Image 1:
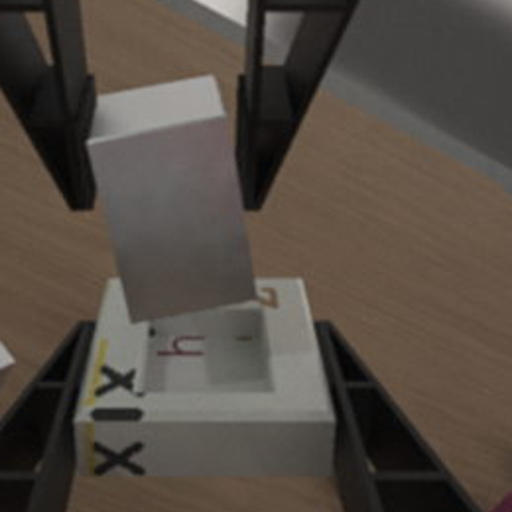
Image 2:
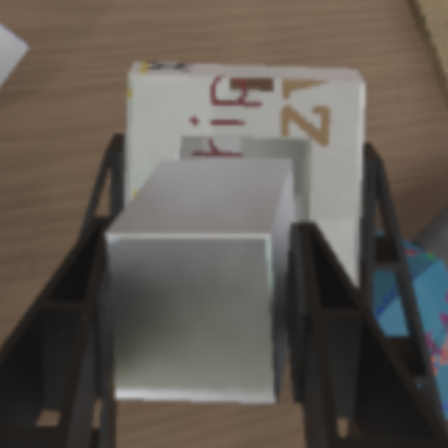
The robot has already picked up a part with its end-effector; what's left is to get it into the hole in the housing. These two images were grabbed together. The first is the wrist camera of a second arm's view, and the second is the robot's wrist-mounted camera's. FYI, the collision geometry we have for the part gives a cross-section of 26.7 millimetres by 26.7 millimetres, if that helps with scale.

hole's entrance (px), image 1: x=204, y=344
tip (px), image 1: x=190, y=276
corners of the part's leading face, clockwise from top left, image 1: x=135, y=256, x=238, y=236, x=255, y=300, x=133, y=324
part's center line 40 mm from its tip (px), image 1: x=157, y=113
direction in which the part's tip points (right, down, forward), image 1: [0.16, 0.93, 0.33]
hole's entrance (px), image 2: x=242, y=203
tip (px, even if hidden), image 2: x=229, y=224
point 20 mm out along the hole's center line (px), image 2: x=245, y=236
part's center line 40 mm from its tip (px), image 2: x=192, y=313
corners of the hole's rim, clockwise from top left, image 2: x=180, y=137, x=308, y=141, x=303, y=269, x=176, y=265
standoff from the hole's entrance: 17.4 mm
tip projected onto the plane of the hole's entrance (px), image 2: x=228, y=196
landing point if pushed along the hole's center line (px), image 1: x=191, y=340

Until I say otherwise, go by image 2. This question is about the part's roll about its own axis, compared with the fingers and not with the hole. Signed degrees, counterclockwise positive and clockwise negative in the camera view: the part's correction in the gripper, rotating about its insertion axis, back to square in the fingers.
-5°

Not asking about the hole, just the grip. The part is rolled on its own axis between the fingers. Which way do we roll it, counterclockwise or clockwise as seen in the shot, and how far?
Clockwise, 5°

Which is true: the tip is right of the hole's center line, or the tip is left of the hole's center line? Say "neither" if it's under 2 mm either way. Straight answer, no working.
left

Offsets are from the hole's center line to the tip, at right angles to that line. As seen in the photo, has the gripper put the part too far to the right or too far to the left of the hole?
It has put it too far to the left.

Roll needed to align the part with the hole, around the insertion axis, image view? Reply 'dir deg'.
cw 5

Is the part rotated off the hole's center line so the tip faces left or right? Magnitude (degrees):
right, 9°

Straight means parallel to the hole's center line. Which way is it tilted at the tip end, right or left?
right
